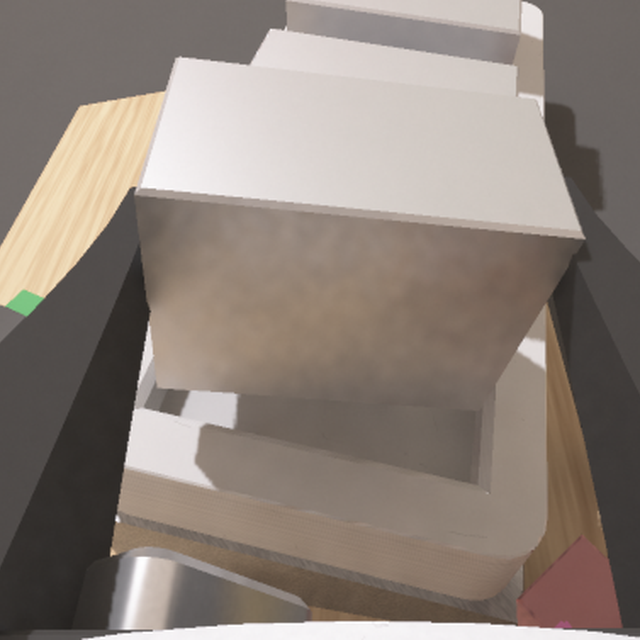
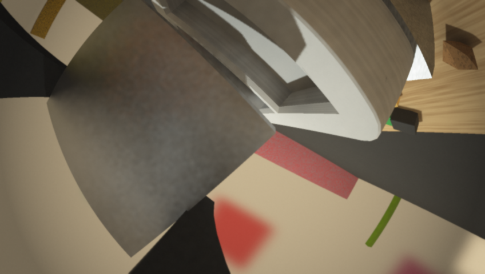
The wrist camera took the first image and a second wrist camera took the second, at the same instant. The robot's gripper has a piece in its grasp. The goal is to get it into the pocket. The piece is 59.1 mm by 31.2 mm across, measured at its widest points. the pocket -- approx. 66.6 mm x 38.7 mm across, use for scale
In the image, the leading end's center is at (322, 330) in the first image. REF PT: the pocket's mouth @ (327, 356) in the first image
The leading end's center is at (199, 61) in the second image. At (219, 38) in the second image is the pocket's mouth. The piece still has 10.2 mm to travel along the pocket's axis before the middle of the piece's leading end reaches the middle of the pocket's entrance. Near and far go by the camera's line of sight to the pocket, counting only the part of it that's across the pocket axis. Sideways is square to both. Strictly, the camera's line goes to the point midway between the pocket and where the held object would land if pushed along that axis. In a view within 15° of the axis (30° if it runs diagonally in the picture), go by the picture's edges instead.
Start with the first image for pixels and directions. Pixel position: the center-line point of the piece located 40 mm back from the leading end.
(354, 184)

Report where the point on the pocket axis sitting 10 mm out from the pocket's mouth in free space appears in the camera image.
(329, 329)

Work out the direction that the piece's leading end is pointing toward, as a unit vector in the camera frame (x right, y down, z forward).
[-0.13, 0.68, 0.73]

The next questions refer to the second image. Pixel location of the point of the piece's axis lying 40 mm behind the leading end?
(115, 150)

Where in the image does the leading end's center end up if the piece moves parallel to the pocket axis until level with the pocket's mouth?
(222, 39)

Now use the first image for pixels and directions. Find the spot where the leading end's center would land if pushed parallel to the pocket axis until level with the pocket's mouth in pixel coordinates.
(321, 358)

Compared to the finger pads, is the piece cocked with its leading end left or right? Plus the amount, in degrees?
Left, 10 deg

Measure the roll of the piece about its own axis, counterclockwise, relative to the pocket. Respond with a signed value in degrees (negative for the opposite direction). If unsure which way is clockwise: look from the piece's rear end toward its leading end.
12

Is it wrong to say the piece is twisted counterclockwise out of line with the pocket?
No

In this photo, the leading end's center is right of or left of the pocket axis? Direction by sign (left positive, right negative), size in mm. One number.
1.3

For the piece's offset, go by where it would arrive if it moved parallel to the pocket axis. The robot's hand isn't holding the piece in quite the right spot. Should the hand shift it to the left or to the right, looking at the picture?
It should shift it to the right.

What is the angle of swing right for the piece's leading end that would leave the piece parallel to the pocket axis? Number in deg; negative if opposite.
5

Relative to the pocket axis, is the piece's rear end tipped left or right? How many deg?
Right, 5 deg

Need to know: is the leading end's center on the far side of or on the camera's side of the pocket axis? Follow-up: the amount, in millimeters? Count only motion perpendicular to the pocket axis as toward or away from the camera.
Camera's side, 0.6 mm
